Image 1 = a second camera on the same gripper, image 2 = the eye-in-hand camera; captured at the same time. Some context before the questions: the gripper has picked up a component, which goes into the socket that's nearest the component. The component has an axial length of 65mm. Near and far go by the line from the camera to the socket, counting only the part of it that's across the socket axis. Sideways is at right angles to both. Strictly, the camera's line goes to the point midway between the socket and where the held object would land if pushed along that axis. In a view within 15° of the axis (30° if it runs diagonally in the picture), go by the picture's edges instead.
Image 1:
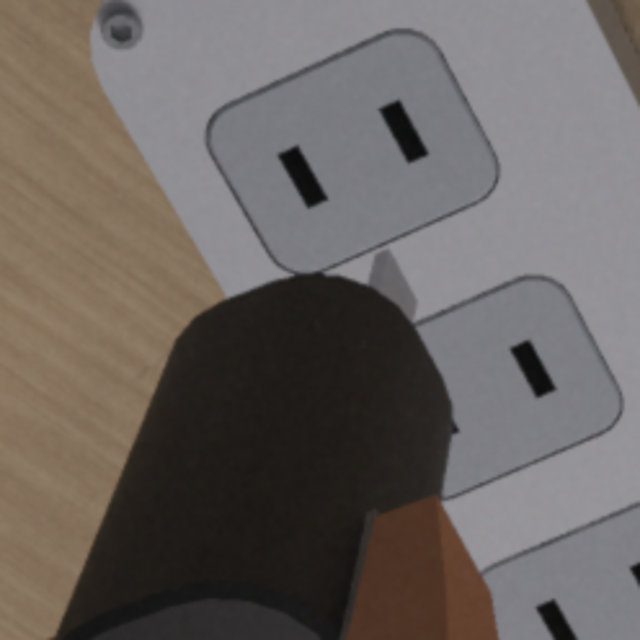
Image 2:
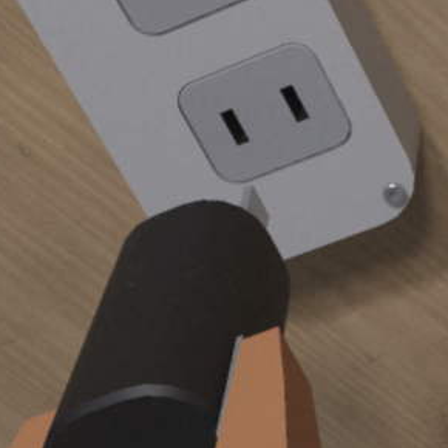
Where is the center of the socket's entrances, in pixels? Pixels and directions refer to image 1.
[353, 154]
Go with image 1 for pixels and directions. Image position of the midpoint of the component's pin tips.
[338, 298]
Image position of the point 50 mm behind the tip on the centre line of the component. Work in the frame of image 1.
[251, 610]
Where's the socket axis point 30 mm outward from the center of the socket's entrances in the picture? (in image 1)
[332, 271]
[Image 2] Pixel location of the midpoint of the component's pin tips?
[222, 214]
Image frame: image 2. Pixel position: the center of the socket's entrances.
[264, 115]
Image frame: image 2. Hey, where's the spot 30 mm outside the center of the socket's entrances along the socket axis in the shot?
[235, 194]
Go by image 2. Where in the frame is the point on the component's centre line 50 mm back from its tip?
[170, 401]
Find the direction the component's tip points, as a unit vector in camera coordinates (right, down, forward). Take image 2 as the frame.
[0.01, -0.39, 0.92]
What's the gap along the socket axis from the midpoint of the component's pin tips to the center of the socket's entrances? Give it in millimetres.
36 mm
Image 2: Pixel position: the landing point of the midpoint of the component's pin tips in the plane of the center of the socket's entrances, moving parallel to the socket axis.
[258, 116]
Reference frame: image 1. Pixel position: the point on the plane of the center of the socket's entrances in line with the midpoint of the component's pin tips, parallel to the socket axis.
[362, 153]
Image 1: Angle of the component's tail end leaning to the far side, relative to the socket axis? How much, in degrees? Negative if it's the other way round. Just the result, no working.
2
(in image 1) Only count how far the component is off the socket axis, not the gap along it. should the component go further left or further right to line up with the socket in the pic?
further left
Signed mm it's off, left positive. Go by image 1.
-1 mm
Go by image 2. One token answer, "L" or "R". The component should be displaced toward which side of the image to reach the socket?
R
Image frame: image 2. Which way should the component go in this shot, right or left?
It should go right.
